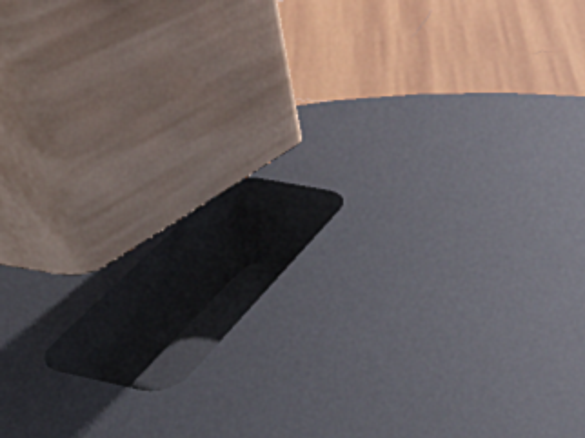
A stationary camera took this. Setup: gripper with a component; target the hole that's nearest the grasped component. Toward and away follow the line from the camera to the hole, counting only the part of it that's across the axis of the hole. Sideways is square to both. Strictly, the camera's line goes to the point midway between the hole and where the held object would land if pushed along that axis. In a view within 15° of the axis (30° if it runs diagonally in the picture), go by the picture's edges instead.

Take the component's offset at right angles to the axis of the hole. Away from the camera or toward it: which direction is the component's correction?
Toward the camera.
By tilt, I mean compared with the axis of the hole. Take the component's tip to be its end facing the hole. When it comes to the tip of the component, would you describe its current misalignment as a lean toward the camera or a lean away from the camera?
Toward
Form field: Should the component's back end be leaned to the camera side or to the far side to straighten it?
The back end should be leaned 9° to the camera side.
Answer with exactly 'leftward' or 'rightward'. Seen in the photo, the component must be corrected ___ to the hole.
rightward
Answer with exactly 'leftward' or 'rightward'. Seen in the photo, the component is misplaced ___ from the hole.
leftward
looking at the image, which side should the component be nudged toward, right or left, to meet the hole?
right
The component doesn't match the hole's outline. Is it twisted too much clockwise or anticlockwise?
clockwise
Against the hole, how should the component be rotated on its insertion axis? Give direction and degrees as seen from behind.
Anticlockwise 3°
